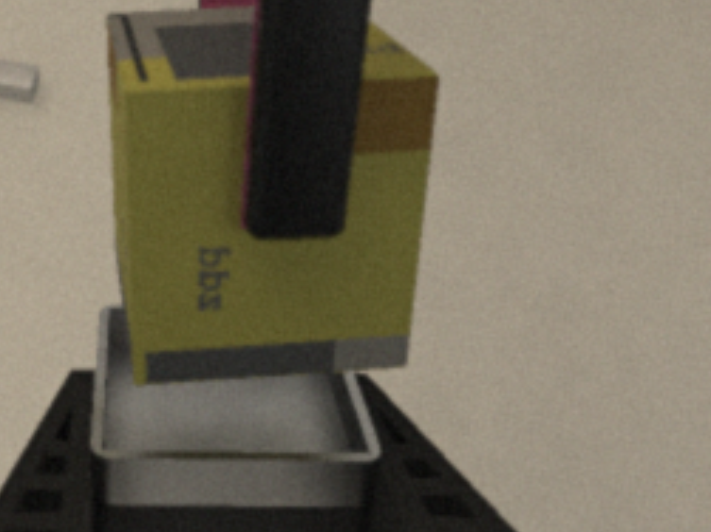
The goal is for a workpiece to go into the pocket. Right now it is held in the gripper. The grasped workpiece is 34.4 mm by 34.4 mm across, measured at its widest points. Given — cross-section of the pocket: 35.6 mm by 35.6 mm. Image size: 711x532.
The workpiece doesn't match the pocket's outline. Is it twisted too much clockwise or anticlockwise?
anticlockwise
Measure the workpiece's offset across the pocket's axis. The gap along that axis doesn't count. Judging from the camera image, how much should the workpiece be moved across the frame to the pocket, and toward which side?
2.3 mm toward the left
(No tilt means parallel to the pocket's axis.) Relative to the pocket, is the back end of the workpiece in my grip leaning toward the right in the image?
No
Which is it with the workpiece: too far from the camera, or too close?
Too close to the camera, 2.2 mm.
